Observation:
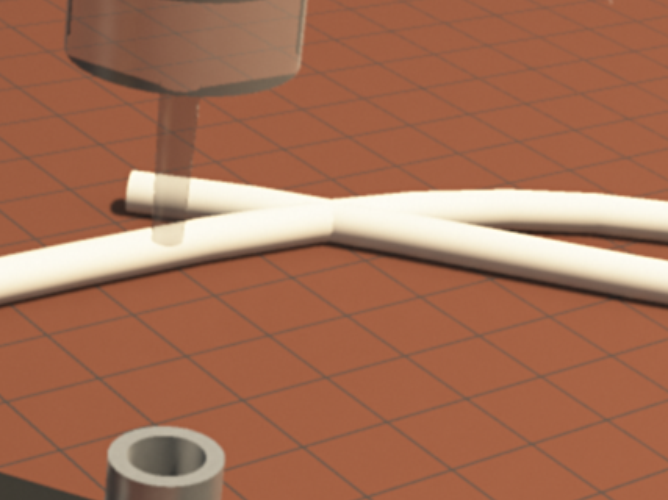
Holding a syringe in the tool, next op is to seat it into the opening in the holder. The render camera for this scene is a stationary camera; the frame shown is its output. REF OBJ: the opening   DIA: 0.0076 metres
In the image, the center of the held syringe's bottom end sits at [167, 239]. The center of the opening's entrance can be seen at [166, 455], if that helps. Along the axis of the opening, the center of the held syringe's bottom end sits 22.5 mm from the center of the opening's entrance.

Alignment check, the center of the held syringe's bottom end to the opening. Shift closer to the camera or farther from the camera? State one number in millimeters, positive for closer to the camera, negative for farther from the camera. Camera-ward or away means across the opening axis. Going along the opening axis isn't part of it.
0.5
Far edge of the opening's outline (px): [168, 435]
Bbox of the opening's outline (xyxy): [126, 435, 206, 476]
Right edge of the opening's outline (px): [206, 458]
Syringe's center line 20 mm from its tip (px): [184, 38]
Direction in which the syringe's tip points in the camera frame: [-0.13, 0.93, 0.34]
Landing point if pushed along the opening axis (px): [148, 451]
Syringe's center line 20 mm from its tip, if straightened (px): [184, 38]
